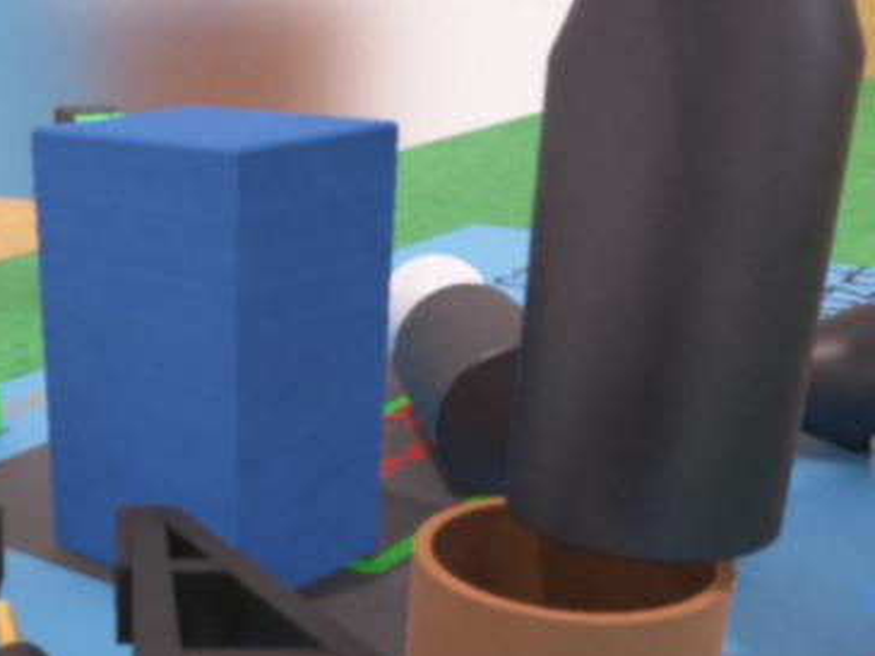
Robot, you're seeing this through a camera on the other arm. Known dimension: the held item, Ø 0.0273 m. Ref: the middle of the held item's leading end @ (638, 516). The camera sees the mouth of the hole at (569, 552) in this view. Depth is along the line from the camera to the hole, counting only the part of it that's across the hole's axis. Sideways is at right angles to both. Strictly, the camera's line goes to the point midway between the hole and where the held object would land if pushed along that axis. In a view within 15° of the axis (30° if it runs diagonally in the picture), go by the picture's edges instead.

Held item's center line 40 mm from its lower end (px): (692, 117)
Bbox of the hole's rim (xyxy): [430, 500, 716, 613]
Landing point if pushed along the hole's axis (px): (635, 539)
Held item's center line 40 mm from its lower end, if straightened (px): (694, 119)
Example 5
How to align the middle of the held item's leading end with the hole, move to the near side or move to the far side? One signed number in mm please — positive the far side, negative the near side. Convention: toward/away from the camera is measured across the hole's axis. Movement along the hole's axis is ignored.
-5
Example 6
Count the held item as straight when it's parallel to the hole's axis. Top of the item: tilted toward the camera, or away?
Away
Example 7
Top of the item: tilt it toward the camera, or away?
Toward
